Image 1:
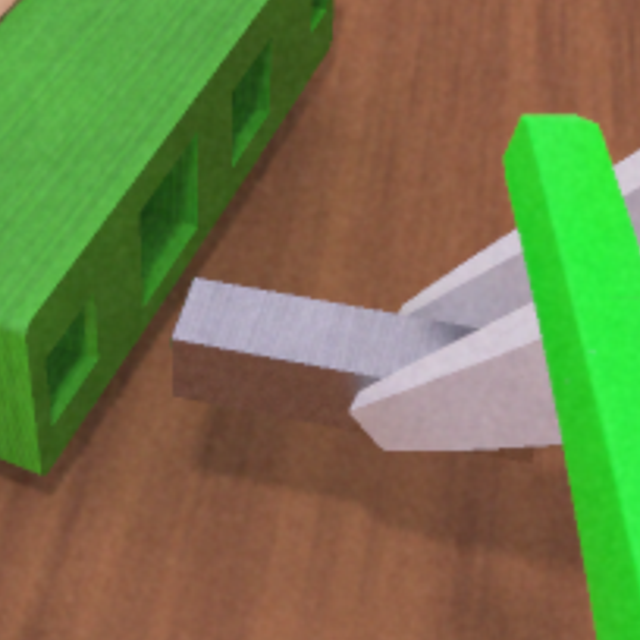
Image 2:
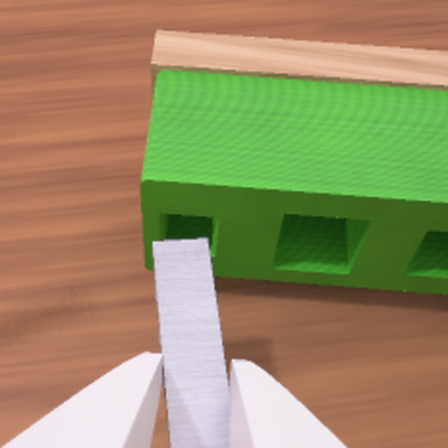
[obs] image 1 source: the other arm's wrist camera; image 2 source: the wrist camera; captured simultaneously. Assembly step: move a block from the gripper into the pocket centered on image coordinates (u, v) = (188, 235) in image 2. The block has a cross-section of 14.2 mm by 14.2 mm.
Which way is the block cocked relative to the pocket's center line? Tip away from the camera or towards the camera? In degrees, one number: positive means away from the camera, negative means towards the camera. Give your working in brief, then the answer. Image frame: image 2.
If it were straight, the block would be seen about 51° from end-on
It's seen about 51° from end-on
Its rear end leans 51 - 51 = 0°
Answer: 0
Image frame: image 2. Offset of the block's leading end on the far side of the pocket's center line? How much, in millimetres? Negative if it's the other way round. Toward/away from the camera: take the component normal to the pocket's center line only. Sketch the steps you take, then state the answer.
Image 2: tip at [179, 257], pocket at [188, 235]
Image 1: tip at [183, 337], pocket at [73, 359]
Let g be the gap along the axis, d the offset away from image 2's camera, and s the offset to the right in image 2
s ≈ -1.9 mm
In image 2 it looks 5.9 mm out along the axis: 0.76 g + 0.65 d = 5.9
In image 1 it looks -9.7 mm across the axis (down is positive): 0.65 d - 0.76 s = -9.7
Solving: g = 22.4 mm, d = -17.1 mm
Answer: -17.1
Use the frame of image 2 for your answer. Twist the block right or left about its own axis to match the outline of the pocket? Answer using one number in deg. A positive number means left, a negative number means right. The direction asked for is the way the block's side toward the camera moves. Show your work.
Across its tip, its midline runs from [153, 259] to [205, 256]
Matched to the pocket, that would run from [153, 259] to [205, 256]
So it's rolled about 0°
Answer: 0
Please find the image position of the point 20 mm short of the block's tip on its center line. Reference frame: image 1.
[300, 359]
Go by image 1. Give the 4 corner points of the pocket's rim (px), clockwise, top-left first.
[90, 303], [94, 359], [55, 415], [50, 359]
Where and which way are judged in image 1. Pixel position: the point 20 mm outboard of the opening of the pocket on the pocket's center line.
[173, 395]
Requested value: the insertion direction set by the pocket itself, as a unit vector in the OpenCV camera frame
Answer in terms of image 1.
[-0.89, -0.27, 0.37]
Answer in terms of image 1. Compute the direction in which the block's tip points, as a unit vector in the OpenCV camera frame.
[-0.95, -0.16, 0.25]
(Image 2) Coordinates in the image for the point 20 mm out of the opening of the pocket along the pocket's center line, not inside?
[183, 288]
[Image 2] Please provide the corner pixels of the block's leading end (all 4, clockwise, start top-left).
[152, 241], [207, 238], [204, 272], [153, 275]
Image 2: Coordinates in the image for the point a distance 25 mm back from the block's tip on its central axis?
[188, 336]
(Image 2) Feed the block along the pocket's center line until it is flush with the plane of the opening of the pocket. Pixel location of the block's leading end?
[186, 194]
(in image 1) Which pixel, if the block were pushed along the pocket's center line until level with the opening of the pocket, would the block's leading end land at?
[64, 295]
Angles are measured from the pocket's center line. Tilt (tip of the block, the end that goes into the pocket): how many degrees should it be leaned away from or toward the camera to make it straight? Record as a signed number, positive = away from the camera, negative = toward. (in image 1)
6°
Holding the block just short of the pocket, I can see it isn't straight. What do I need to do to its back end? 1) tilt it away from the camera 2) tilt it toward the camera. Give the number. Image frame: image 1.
2
